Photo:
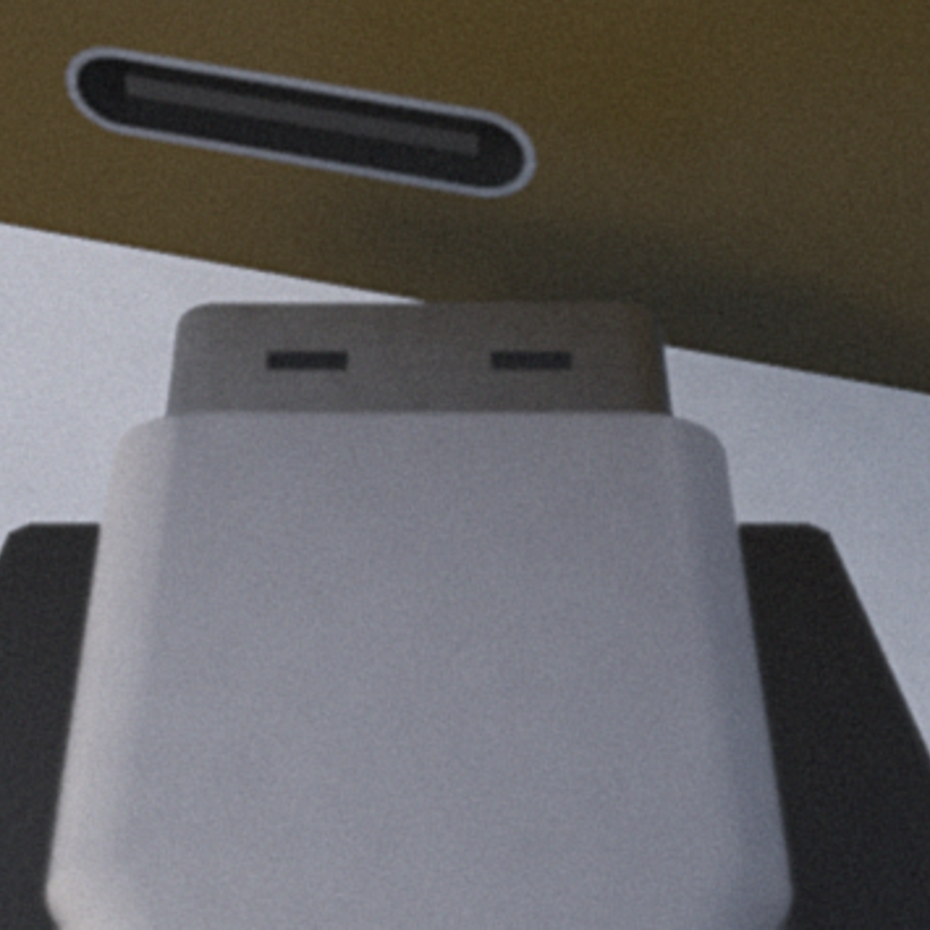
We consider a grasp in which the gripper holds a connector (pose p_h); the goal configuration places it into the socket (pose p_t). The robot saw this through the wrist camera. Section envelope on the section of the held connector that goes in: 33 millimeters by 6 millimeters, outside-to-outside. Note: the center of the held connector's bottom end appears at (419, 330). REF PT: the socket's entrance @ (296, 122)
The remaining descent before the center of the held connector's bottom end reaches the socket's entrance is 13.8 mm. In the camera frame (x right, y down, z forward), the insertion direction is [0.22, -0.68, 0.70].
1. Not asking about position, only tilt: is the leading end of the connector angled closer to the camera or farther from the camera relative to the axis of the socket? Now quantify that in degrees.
4° farther
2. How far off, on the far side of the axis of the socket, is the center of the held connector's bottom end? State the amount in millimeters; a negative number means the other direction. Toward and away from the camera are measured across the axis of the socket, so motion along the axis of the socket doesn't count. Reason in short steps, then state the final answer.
Leading end at (419, 330), socket at (296, 122)
Gap along the axis ≈ 13.8 mm
Pushed straight in, it lands at (461, 195)
Its miss has a component of 12.8 px farther from the camera
Scale that way ≈ 9.88 px/mm
Offset = 12.8 / 9.88 = 1.3 mm
Answer: 1.3
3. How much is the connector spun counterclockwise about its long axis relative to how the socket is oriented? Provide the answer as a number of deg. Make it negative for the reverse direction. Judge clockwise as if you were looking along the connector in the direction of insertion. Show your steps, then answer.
Across its leading end, its midline runs from (181, 330) to (656, 330)
Matched to the socket, that would run from (181, 326) to (656, 335)
So it's rolled about 2° counterclockwise
Answer: 2
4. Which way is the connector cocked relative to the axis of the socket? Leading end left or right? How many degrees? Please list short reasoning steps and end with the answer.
Leading end at (419, 330)
30 mm back along its center line: (419, 713)
If it were straight, that would be at (301, 706)
The difference has a component of 111.2 px right
At about 17.53 px/mm, that's 111.2 / 17.53 = 6.3 mm
Its tail end leans asin(6.3 / 30) = 12° that way, so its leading end points left
Answer: 12° left
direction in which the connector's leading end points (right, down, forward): [0.00, -0.68, 0.73]
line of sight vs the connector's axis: 46°
